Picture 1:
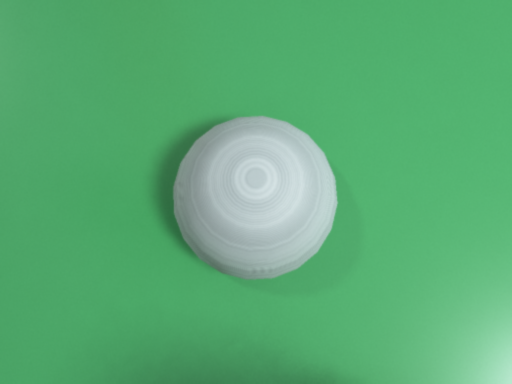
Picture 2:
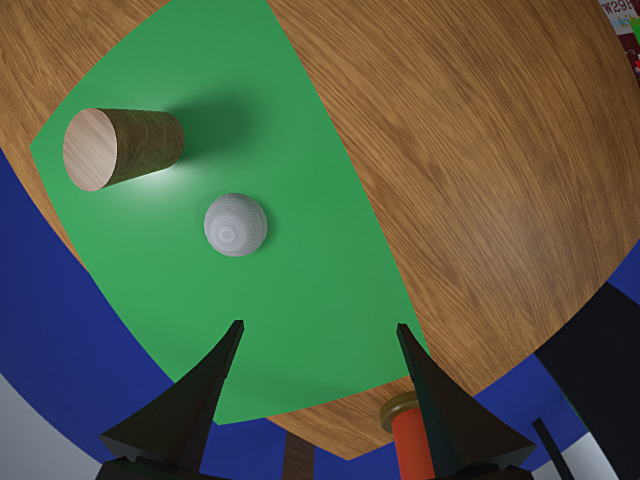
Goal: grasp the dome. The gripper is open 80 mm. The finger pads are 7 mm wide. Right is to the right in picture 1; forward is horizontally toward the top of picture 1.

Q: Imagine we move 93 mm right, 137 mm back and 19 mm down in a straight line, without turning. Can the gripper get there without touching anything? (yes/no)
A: yes
